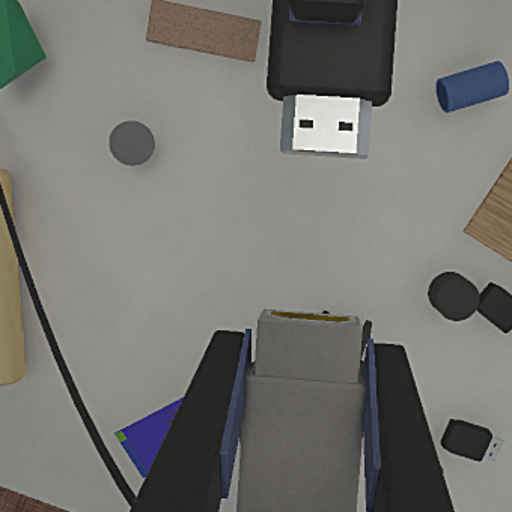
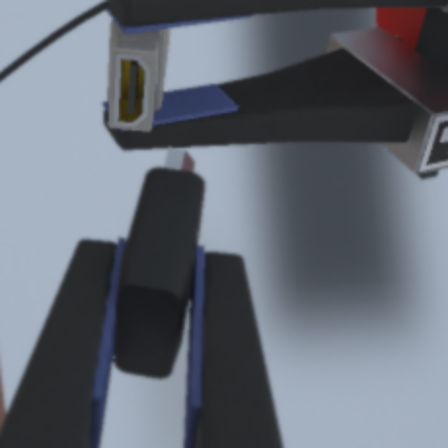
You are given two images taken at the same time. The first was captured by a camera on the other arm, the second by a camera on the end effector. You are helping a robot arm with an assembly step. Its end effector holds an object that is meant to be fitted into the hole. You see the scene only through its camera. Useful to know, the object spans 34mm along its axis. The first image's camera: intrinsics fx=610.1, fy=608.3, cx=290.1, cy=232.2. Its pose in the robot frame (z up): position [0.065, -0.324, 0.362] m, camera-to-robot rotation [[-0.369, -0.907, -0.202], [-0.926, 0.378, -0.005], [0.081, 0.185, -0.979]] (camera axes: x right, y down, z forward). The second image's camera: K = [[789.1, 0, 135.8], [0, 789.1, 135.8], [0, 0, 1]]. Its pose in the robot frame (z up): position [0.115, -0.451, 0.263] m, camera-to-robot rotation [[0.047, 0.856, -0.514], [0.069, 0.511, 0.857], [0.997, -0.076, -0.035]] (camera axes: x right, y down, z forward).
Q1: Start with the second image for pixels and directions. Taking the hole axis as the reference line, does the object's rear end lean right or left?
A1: left
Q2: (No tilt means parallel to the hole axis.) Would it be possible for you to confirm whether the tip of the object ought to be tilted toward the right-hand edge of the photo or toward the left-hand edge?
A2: It ought to be tilted toward the left-hand edge.
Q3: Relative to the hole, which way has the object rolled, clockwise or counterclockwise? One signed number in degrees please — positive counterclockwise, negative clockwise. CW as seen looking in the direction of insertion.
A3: 0
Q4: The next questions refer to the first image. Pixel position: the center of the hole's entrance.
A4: [310, 317]
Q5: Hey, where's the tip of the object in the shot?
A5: [323, 154]
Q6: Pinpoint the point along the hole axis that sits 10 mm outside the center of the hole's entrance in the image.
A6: [314, 261]
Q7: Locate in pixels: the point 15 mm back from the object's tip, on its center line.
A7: [330, 60]
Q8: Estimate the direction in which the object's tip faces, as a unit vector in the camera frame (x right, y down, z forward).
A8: [-0.07, 1.00, -0.01]
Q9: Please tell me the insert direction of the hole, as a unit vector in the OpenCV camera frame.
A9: [-0.07, 0.99, 0.08]
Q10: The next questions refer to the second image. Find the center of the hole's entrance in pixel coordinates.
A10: [131, 92]
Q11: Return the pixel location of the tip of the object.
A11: [179, 183]
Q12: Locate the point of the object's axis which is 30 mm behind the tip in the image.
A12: [150, 314]
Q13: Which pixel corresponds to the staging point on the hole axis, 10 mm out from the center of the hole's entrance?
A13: [126, 118]
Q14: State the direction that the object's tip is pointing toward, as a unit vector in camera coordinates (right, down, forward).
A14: [0.18, -0.54, 0.82]
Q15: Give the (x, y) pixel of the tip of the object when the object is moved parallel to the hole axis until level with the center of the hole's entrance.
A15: [185, 96]
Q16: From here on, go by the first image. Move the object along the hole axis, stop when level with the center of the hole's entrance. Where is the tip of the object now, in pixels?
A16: [310, 331]
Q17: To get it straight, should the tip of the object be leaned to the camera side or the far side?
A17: Lean it 5° to the far side.
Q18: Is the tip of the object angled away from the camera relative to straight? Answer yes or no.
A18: no
